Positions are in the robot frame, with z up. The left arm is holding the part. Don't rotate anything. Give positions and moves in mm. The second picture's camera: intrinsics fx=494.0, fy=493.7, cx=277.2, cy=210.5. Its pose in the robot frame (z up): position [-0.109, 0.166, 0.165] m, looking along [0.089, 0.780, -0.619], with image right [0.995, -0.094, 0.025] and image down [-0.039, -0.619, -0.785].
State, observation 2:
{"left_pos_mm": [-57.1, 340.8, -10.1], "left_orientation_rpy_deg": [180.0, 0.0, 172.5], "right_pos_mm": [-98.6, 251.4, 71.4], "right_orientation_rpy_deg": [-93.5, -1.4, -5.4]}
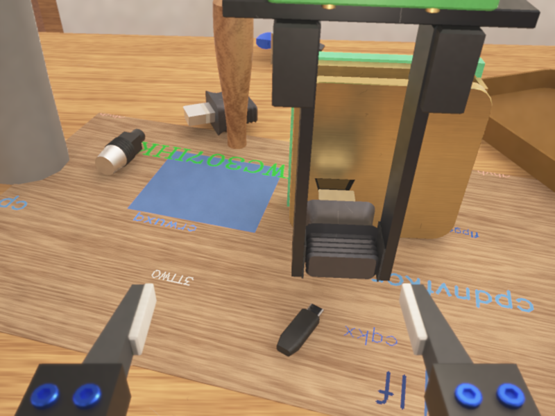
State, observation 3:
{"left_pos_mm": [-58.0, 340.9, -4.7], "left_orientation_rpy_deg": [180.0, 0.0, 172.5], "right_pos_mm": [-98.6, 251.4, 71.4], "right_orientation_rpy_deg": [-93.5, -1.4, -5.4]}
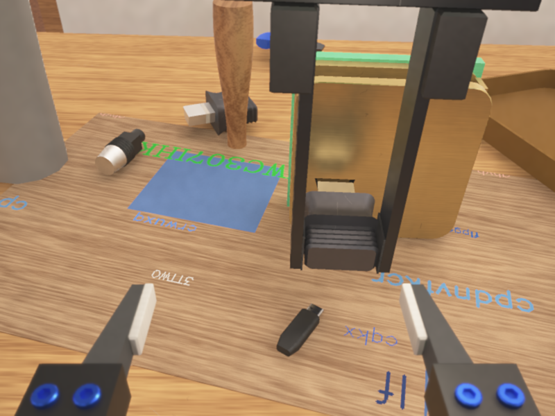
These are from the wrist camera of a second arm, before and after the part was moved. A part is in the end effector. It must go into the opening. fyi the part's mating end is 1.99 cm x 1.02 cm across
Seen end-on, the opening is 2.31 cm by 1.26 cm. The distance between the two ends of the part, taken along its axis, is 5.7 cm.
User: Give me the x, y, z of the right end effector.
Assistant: [-98.6, 251.4, 71.4]
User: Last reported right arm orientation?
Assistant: [-93.5, -1.4, -5.4]
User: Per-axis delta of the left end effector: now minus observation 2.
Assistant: [-0.9, 0.1, 5.4]
